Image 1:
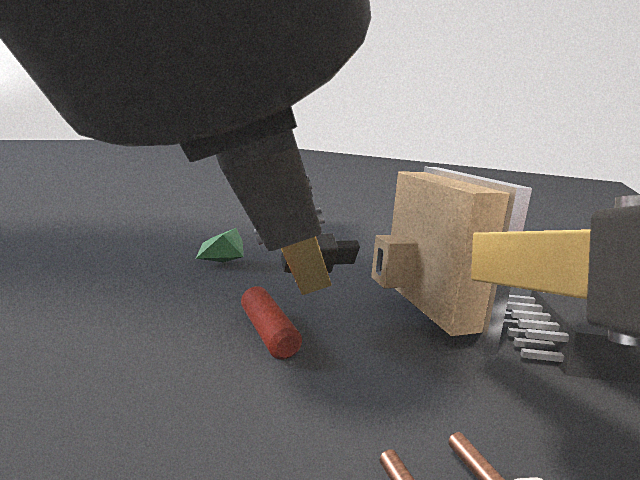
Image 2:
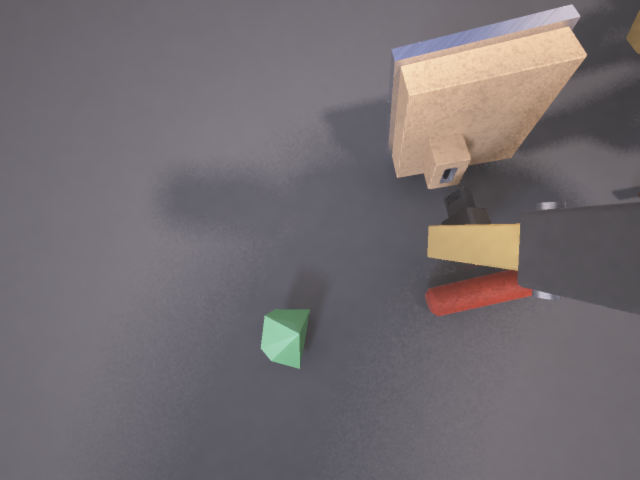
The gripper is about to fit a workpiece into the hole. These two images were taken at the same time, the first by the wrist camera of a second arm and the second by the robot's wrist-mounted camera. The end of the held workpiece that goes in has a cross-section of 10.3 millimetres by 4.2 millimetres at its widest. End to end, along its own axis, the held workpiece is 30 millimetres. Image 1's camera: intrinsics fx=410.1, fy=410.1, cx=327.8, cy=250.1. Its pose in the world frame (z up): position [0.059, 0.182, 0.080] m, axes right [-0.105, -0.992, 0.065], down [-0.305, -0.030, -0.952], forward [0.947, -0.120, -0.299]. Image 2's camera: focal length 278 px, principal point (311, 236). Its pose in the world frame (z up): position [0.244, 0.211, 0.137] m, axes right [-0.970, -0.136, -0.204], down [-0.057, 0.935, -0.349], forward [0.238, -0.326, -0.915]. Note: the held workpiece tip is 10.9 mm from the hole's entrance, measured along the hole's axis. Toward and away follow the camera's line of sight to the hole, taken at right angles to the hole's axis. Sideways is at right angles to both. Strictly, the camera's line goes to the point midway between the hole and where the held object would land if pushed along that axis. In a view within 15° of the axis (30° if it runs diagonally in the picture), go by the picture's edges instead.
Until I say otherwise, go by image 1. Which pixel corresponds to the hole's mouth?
(379, 261)

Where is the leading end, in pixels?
(355, 252)

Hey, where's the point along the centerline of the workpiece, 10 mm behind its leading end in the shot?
(332, 253)

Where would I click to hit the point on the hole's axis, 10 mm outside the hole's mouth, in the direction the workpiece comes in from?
(357, 262)

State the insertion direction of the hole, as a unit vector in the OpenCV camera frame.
[0.95, -0.04, 0.32]

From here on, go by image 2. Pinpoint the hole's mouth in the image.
(448, 175)

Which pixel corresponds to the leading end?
(456, 192)

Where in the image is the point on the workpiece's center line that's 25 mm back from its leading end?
(472, 252)

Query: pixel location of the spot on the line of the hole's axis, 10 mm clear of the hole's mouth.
(454, 196)

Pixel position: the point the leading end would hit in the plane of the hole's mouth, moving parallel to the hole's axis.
(449, 170)

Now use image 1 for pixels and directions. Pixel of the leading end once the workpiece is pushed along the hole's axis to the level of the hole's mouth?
(380, 251)

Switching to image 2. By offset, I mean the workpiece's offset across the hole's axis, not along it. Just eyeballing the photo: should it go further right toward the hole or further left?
It should go further left.

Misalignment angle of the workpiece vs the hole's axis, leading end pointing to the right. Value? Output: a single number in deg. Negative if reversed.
1

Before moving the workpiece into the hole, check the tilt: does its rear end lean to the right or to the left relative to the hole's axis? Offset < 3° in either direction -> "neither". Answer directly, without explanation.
neither

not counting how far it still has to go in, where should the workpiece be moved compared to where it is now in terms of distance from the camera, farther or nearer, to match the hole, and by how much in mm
farther, 4.3 mm

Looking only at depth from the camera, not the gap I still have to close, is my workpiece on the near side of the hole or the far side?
It's on the near side.

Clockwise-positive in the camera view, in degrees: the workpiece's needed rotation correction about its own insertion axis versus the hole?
-28°

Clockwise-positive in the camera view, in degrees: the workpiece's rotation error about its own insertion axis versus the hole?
28°
